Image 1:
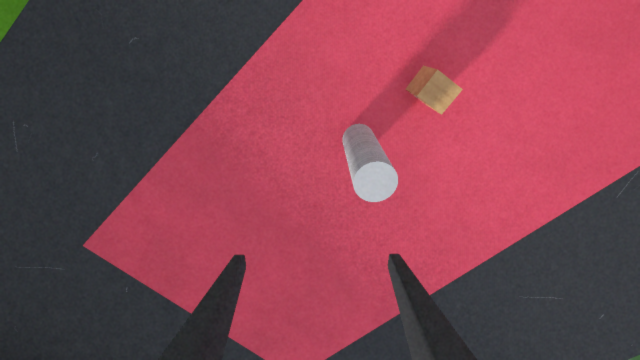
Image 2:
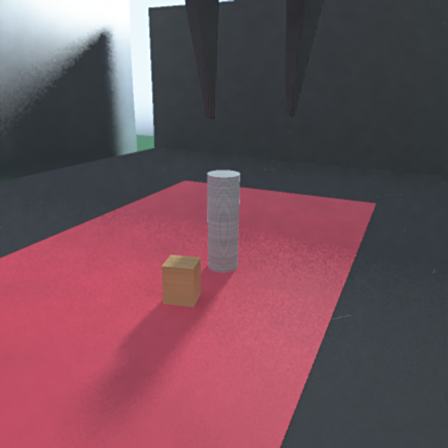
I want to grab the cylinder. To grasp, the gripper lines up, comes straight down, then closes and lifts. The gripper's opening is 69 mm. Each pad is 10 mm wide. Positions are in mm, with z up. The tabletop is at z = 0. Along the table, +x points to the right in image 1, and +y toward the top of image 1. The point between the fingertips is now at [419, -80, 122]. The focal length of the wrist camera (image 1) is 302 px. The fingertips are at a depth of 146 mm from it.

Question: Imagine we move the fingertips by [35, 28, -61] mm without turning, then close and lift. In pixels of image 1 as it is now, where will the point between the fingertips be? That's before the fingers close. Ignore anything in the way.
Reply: [372, 159]

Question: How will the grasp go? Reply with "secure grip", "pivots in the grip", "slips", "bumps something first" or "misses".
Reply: secure grip

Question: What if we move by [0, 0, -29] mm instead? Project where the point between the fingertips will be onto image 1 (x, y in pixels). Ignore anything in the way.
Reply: [317, 226]

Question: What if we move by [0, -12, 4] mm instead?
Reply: [317, 284]

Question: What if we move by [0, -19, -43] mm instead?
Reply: [317, 238]

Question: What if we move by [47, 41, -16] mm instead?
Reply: [414, 169]
